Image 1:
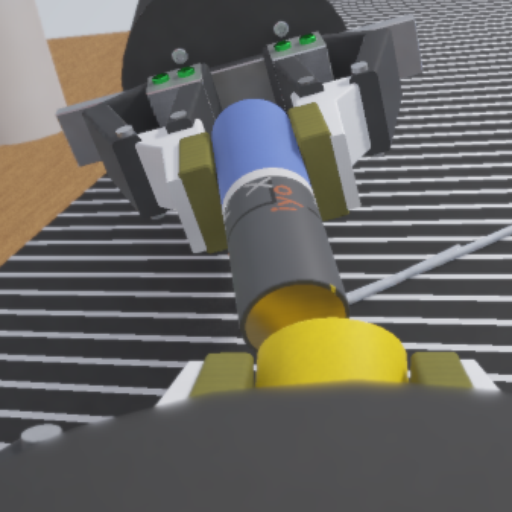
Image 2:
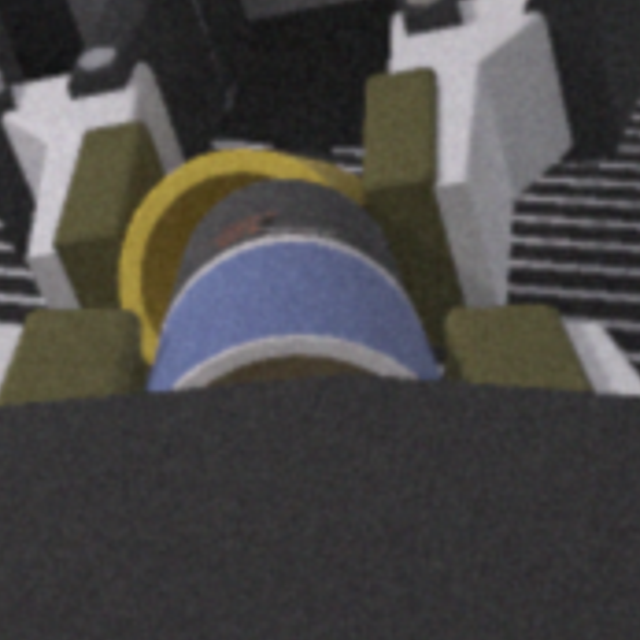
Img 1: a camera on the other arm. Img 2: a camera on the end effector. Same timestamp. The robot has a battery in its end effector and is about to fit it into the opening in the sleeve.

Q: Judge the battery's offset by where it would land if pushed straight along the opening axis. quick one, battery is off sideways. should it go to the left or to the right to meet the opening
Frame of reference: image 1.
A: to the right
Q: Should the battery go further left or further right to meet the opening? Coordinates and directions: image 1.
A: right
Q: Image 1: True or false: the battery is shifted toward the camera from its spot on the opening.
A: False
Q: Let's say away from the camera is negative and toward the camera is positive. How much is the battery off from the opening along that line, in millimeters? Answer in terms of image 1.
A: -1.7 mm
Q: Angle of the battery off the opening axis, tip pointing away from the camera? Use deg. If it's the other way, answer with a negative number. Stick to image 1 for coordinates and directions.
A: -11
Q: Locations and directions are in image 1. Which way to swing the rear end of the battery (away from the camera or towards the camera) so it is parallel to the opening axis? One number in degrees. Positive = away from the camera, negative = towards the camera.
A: -11
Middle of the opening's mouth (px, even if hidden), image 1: [331, 358]
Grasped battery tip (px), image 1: [296, 322]
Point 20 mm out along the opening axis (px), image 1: [330, 268]
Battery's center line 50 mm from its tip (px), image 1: [262, 176]
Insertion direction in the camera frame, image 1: [0.01, 0.76, -0.65]
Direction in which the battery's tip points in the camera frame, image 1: [0.21, 0.61, -0.77]
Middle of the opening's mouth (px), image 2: [241, 278]
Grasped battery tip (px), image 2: [287, 285]
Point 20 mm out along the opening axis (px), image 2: [189, 283]
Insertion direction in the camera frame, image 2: [0.19, 0.09, 0.98]
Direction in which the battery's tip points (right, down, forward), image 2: [-0.03, -0.07, 1.00]
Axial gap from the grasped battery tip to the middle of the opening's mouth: 8.5 mm
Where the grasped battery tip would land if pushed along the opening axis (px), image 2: [305, 282]
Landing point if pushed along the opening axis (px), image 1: [295, 362]
